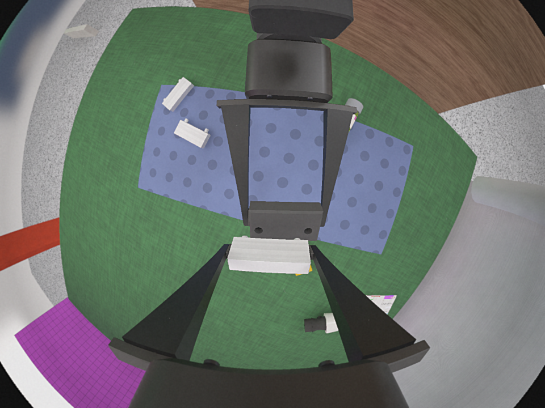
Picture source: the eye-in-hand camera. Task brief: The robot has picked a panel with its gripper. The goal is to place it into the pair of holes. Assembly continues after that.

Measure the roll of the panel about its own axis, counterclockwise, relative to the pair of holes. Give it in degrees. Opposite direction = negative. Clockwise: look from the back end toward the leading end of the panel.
1
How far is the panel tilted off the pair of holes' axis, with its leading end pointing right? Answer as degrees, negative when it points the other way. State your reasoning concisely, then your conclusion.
Leading end at (270, 239)
30 mm back along its center line: (268, 265)
If it were straight, that would be at (270, 266)
The difference has a component of 2.1 px left
At about 1.33 px/mm, that's 2.1 / 1.33 = 1.6 mm
Its back end leans asin(1.6 / 30) = 3° that way, so its leading end points right
=> 3
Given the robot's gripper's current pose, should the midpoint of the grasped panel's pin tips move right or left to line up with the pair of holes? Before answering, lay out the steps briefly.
Leading end at (270, 239), pair of holes at (283, 230)
Gap along the axis ≈ 10.1 mm
Pushed straight in, it lands at (271, 231)
Its miss has a component of 12.7 px left
Scale that way ≈ 1.1 px/mm
Offset = 12.7 / 1.1 = 11.5 mm
=> Right
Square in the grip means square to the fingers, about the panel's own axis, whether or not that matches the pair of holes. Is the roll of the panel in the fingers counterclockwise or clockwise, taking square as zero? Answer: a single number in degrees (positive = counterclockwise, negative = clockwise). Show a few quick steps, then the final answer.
Across its leading end, its midline runs from (241, 237) to (300, 240)
Square in the fingers, that would run from (241, 237) to (300, 240)
So it's rolled about 0°
=> 0
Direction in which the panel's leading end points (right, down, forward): [0.04, -0.51, 0.86]
